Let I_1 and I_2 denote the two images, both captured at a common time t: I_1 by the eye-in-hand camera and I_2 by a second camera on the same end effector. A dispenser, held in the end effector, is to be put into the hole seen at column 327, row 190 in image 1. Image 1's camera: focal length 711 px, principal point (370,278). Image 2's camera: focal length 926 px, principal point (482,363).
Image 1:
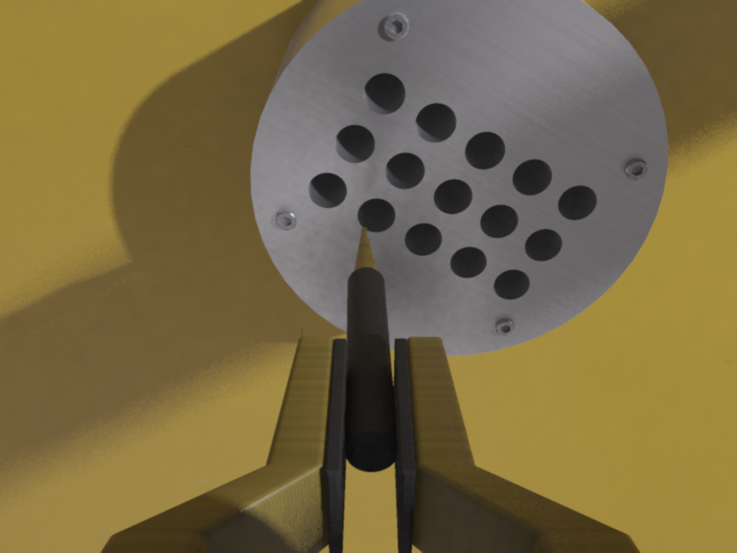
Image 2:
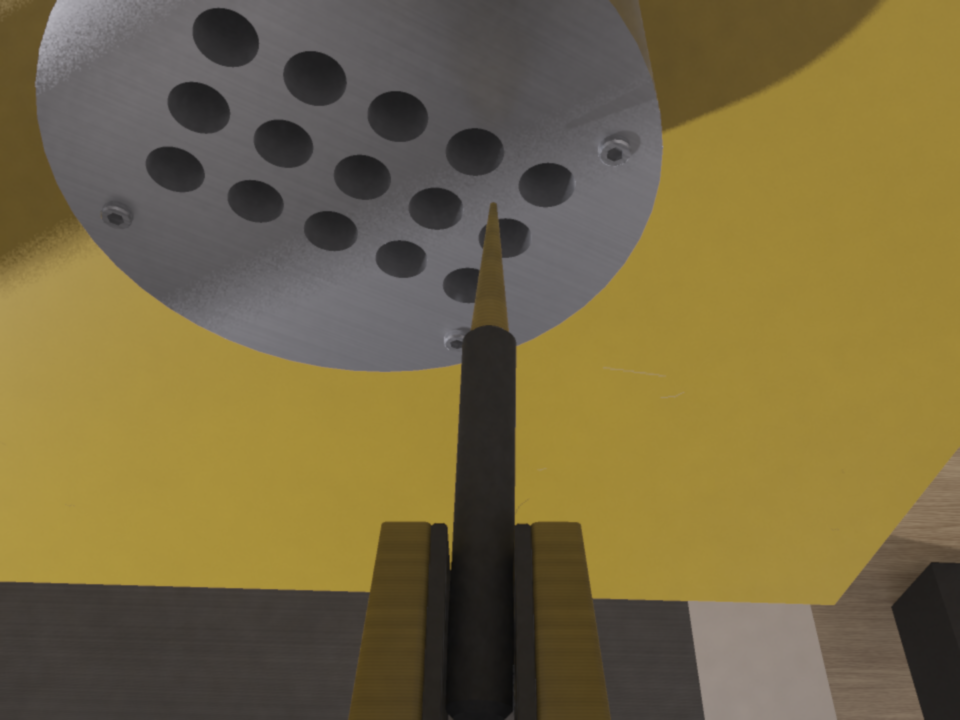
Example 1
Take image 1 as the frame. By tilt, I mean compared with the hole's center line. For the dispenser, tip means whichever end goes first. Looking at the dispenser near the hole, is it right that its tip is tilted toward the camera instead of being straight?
No
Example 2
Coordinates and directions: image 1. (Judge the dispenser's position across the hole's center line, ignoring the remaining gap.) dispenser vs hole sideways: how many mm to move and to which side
9.4 mm, left
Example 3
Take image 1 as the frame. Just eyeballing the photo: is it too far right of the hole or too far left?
It's too far right.
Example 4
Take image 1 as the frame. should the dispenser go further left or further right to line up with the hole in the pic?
further left
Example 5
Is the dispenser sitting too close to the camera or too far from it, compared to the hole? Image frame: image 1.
Too far
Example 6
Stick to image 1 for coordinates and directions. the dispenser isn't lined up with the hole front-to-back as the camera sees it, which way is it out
back, away from the camera
